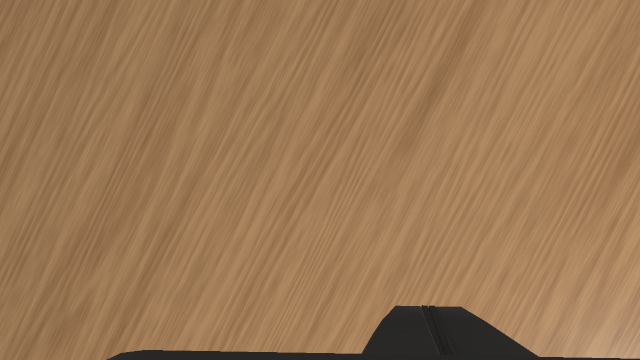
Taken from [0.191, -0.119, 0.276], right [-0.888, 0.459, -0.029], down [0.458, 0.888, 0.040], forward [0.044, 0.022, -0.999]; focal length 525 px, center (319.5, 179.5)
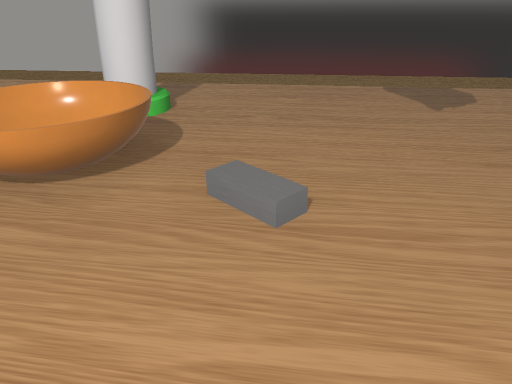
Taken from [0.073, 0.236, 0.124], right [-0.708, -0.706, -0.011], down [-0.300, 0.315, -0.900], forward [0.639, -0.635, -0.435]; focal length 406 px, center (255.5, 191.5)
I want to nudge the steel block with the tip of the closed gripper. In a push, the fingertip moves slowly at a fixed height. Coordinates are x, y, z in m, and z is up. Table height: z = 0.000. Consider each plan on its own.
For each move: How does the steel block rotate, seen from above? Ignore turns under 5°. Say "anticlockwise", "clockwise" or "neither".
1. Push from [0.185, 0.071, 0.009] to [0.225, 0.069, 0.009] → neither
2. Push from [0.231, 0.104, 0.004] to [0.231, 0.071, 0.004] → anticlockwise
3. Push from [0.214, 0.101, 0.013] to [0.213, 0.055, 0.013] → anticlockwise
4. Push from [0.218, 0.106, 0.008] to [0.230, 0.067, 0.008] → anticlockwise
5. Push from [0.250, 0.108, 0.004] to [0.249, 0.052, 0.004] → clockwise
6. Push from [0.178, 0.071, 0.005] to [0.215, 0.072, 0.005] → neither
